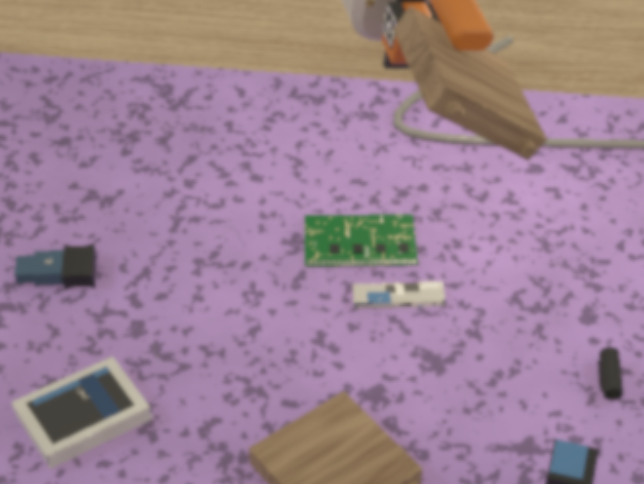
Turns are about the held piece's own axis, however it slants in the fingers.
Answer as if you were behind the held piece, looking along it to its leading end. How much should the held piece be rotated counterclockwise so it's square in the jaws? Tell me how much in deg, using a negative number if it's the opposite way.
-26
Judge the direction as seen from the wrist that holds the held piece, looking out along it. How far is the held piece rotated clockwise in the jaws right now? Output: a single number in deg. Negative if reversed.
-26
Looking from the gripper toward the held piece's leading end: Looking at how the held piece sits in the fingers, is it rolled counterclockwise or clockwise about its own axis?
counterclockwise
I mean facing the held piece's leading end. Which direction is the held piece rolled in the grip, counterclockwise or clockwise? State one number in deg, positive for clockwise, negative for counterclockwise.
26
